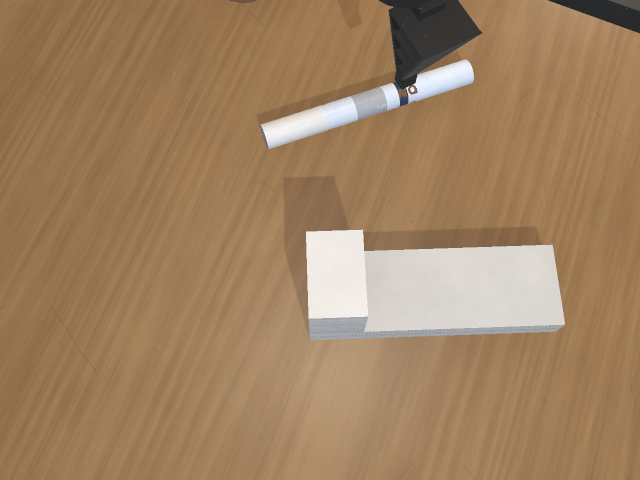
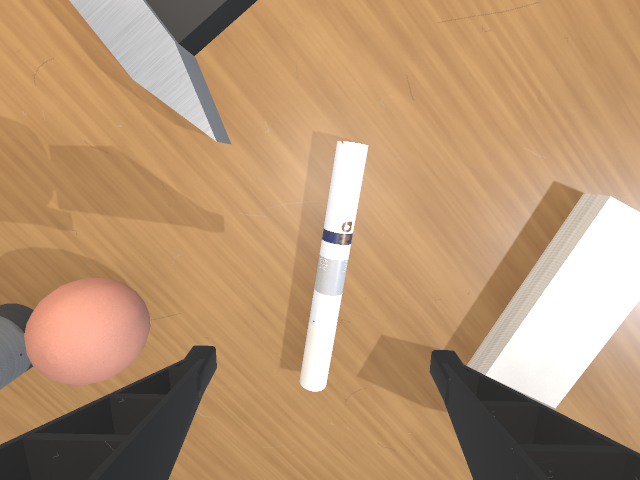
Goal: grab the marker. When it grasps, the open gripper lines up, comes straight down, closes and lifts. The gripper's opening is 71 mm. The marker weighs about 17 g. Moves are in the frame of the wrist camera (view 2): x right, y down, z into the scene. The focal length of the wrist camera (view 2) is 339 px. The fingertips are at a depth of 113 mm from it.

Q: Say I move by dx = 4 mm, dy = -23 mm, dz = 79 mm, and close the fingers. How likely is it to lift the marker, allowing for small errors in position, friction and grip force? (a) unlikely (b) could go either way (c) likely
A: c

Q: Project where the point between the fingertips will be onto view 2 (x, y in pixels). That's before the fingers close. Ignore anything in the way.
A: (328, 269)

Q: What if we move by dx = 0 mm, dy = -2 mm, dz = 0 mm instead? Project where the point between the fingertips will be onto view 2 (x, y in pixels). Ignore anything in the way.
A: (323, 352)

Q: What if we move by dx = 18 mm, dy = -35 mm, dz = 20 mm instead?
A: (367, 253)

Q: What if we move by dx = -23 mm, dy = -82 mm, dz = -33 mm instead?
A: (225, 62)
